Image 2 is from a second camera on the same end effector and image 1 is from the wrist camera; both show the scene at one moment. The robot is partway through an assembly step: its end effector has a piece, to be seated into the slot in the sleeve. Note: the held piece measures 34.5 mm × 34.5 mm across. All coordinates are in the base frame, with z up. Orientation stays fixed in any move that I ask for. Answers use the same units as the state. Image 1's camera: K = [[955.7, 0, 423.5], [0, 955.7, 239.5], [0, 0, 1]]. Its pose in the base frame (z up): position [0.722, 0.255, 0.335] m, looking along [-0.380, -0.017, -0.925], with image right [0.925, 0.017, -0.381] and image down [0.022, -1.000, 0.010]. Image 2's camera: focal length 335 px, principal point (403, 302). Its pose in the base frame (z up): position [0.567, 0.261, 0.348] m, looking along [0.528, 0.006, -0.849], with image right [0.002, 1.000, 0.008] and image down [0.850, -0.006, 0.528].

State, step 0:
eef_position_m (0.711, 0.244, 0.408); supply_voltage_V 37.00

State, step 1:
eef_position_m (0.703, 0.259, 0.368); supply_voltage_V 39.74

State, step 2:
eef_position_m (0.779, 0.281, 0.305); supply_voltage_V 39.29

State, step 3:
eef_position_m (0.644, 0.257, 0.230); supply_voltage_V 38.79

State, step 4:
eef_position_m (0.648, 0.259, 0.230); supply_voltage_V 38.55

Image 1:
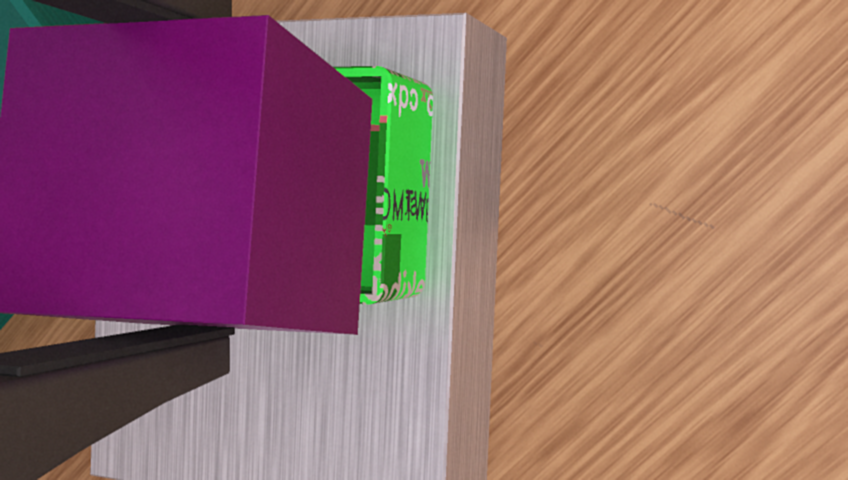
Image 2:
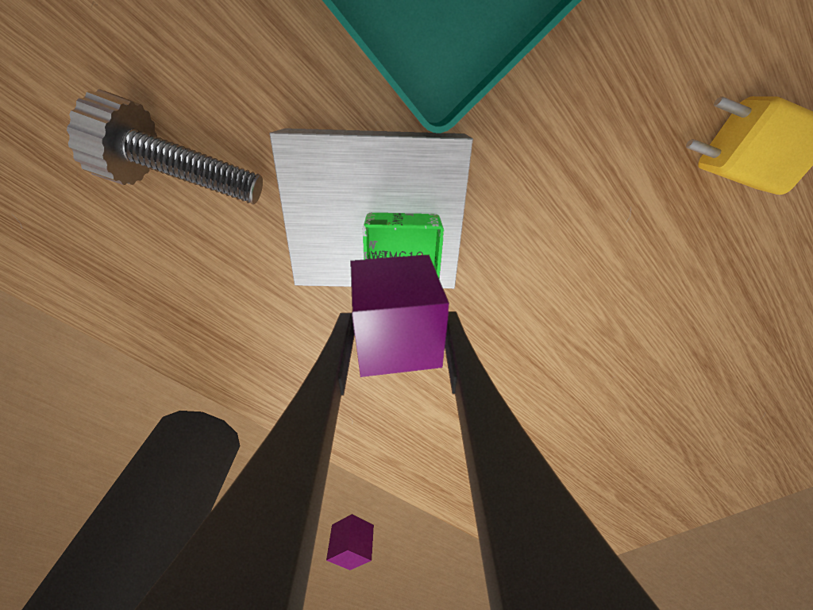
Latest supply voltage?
38.55 V

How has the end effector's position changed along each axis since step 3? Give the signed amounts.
(0.004, 0.002, 0.000)

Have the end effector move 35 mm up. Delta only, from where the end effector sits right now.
(0.000, 0.000, 0.035)

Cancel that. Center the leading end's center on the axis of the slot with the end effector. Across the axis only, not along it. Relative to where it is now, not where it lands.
(-0.006, 0.005, 0.000)
